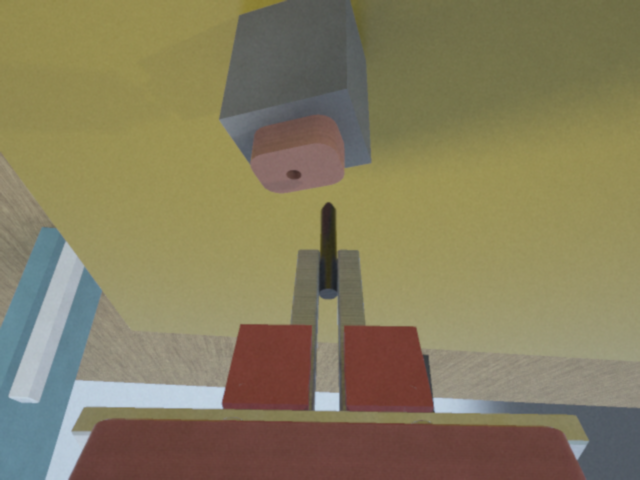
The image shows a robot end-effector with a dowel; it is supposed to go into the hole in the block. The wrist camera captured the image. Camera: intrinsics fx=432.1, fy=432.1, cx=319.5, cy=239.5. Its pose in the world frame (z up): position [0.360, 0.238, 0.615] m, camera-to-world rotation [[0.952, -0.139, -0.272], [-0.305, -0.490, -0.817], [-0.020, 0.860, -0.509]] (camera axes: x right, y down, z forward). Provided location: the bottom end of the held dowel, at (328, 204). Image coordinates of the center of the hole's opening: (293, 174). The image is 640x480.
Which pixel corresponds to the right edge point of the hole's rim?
(301, 175)
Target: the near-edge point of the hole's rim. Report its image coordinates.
(293, 169)
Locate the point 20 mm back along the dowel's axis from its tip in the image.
(328, 246)
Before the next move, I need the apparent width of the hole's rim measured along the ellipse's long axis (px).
15
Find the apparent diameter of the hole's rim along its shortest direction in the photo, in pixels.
10
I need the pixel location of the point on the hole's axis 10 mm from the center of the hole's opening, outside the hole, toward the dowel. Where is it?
(292, 196)
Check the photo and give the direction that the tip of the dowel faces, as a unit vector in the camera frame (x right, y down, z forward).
[0.02, -0.75, 0.67]
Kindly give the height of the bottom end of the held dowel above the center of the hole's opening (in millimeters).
13.8
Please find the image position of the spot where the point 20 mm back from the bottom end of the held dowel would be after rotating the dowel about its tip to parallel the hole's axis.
(328, 253)
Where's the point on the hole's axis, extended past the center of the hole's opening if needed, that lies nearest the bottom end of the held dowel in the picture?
(291, 204)
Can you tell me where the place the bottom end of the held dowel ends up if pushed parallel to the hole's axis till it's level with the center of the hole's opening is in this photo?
(328, 174)
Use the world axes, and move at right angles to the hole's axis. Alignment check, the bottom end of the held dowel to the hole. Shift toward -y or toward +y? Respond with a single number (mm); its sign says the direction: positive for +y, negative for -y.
+3.6
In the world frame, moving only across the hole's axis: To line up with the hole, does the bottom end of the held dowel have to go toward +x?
No
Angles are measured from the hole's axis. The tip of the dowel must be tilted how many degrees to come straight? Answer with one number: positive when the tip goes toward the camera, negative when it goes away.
+11°
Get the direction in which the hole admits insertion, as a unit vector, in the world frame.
[0.00, 0.00, -1.00]
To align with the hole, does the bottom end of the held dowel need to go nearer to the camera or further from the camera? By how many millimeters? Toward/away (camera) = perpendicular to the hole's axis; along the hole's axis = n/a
1.0 mm further
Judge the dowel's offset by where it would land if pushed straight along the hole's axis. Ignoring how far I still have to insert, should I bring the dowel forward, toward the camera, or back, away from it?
I should bring it back.
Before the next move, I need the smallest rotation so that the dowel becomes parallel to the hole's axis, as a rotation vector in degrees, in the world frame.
[11, -4, 0]
